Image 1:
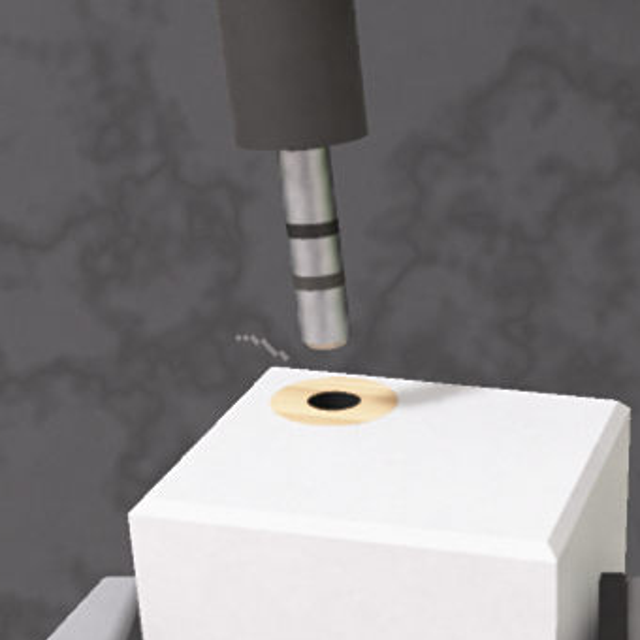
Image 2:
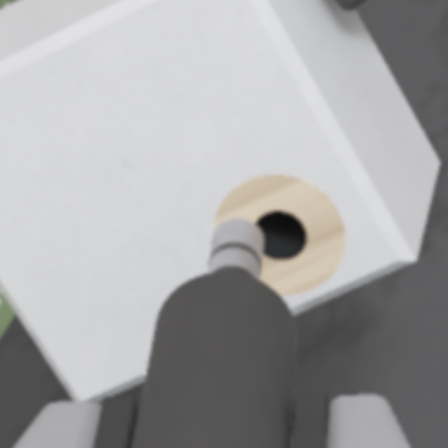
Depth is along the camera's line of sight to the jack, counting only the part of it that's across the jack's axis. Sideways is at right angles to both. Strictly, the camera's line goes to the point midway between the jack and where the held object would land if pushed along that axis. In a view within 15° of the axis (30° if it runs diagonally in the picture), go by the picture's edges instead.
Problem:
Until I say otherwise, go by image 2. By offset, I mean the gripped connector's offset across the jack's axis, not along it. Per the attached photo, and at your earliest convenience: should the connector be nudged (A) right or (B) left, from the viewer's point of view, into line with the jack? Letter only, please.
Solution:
A
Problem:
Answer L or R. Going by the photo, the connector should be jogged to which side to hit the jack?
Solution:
R
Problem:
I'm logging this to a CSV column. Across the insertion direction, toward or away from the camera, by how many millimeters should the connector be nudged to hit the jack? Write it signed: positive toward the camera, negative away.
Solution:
-1
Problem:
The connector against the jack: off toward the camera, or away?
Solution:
toward the camera
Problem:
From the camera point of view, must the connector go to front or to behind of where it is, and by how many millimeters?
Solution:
To behind, 1 mm
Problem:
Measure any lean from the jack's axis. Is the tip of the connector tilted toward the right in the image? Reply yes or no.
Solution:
no
